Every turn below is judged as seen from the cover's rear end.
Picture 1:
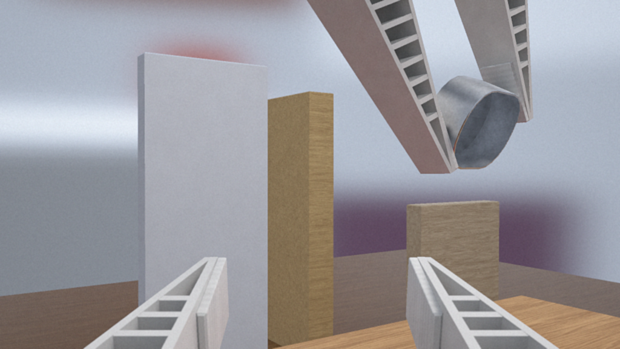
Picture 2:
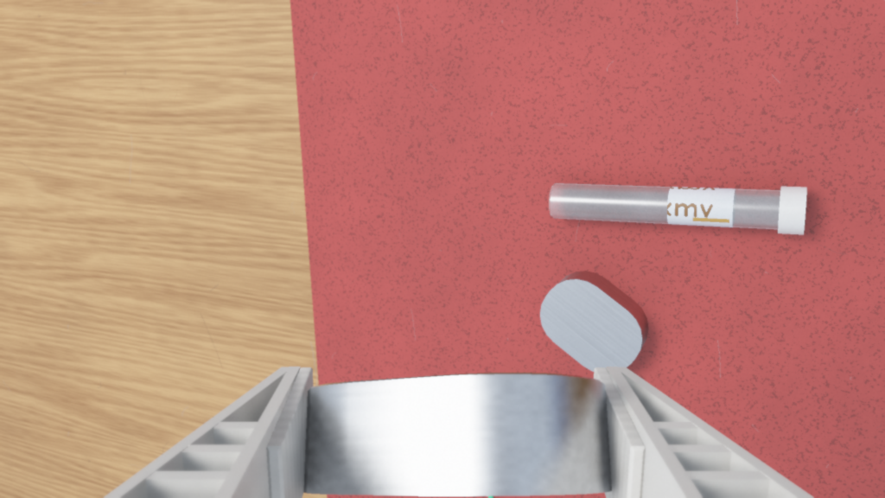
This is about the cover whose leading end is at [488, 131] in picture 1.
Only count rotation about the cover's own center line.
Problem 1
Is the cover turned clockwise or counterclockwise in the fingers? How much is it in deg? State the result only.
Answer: counterclockwise, 28 degrees
